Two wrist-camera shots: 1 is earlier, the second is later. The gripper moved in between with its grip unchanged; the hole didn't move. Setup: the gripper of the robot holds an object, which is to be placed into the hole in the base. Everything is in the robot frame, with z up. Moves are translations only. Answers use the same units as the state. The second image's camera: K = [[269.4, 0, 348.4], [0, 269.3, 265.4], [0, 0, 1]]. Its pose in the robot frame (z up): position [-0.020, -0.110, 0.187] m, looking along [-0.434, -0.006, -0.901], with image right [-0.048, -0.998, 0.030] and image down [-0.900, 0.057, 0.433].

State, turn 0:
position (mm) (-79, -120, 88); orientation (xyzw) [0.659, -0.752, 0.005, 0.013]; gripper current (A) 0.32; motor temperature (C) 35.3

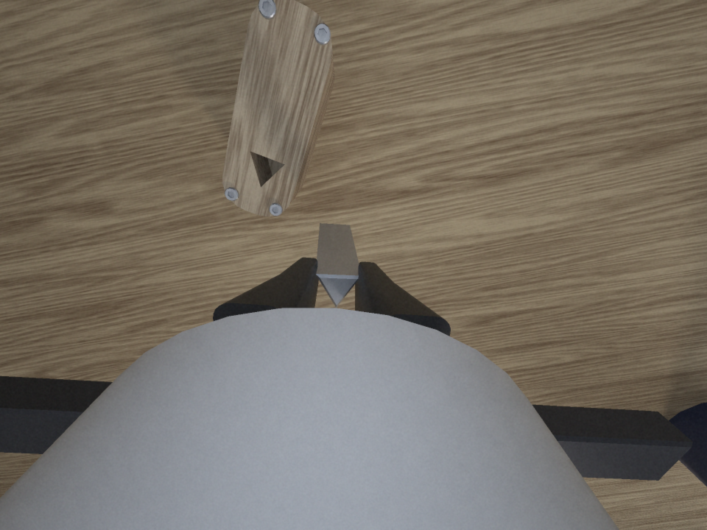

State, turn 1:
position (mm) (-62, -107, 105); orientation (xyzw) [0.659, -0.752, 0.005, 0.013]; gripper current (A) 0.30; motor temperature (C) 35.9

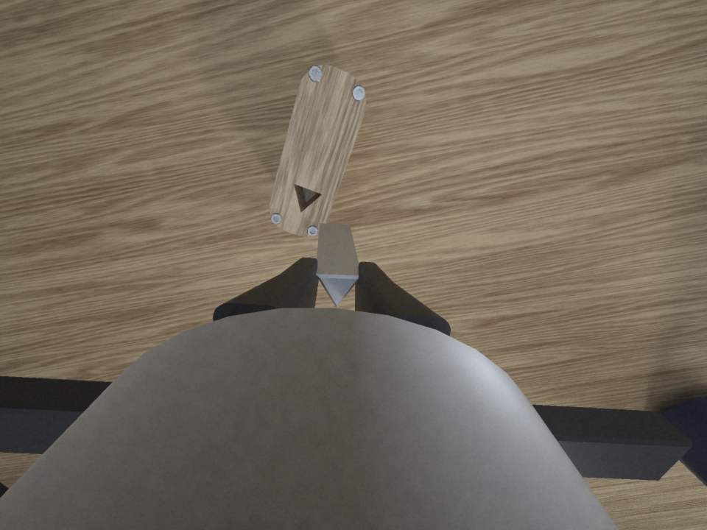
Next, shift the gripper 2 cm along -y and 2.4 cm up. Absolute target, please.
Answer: (-62, -127, 129)
